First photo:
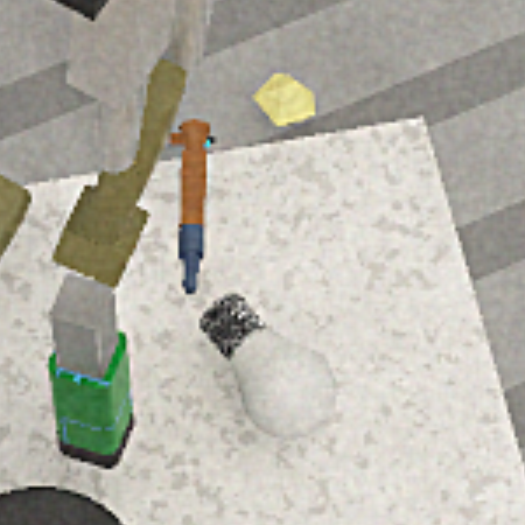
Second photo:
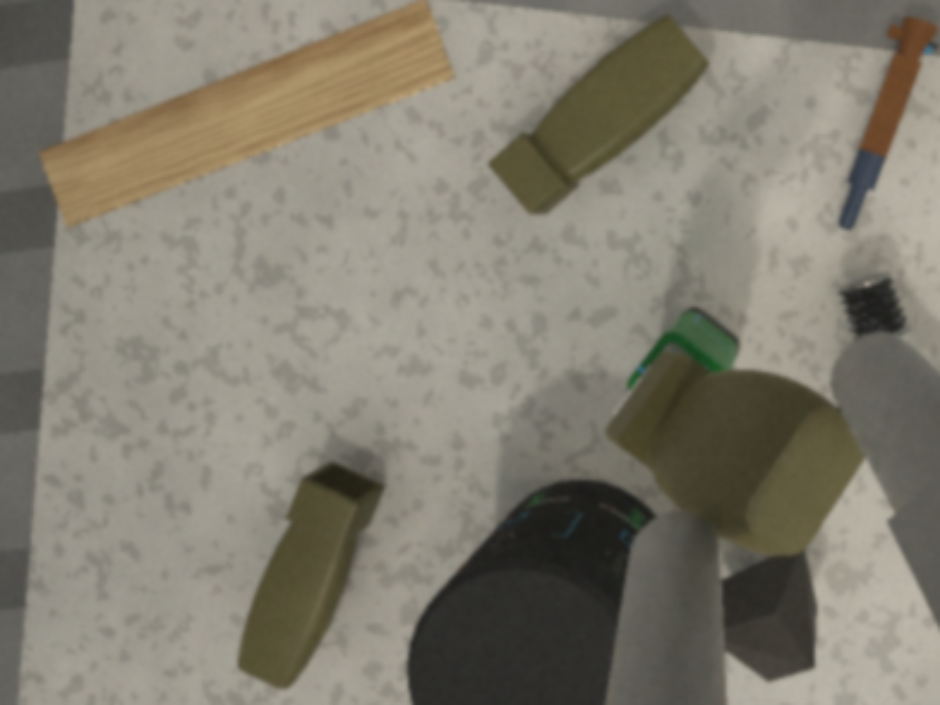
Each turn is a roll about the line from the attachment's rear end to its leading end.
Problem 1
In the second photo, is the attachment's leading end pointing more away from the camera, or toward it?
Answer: away
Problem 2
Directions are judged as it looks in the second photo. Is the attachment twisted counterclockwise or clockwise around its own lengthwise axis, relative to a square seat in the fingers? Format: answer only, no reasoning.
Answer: counterclockwise
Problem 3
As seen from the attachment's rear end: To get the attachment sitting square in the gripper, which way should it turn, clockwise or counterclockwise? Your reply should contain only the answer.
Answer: clockwise
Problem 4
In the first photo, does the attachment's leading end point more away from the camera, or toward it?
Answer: away
